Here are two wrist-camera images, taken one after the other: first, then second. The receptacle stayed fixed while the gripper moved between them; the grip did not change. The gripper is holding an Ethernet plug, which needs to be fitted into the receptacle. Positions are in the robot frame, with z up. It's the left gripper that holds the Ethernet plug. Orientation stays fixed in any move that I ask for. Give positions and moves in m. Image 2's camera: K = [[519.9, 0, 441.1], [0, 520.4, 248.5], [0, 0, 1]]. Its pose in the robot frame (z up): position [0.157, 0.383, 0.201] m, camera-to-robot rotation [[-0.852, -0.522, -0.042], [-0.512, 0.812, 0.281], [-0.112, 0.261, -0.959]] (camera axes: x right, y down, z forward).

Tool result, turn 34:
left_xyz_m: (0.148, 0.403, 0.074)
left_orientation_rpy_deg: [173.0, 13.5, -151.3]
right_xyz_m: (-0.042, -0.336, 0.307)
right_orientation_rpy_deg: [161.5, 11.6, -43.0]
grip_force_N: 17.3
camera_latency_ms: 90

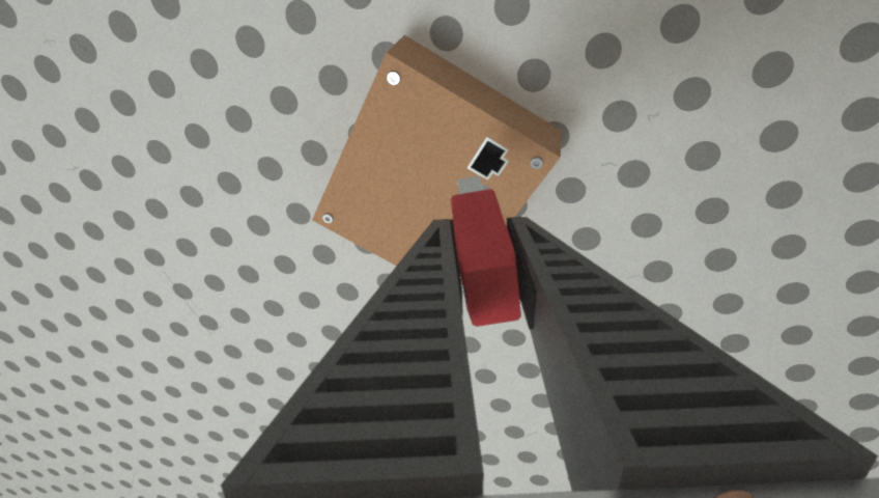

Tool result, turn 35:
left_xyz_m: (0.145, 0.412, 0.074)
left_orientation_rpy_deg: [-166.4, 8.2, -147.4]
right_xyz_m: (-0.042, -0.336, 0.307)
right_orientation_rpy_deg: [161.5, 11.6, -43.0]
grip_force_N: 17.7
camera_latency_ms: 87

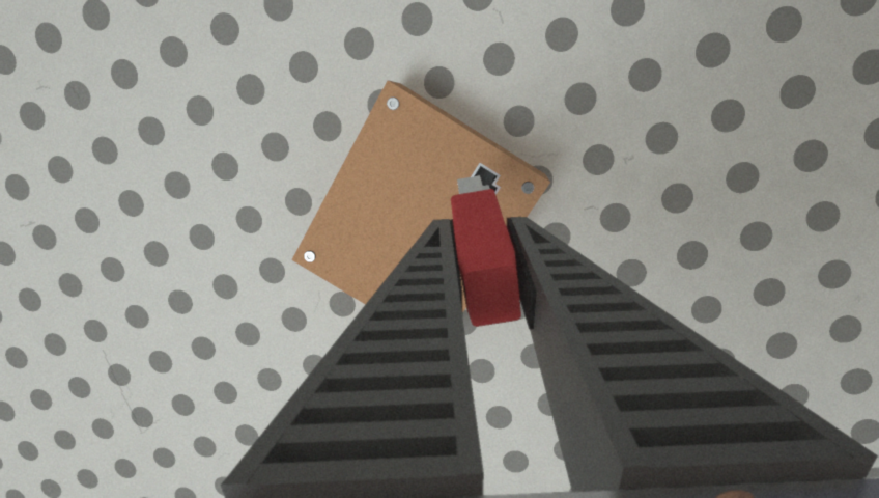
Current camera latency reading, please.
87 ms
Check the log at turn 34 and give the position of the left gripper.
(0.148, 0.403, 0.074)
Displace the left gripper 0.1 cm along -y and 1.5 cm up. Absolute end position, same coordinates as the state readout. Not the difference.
(0.145, 0.411, 0.089)
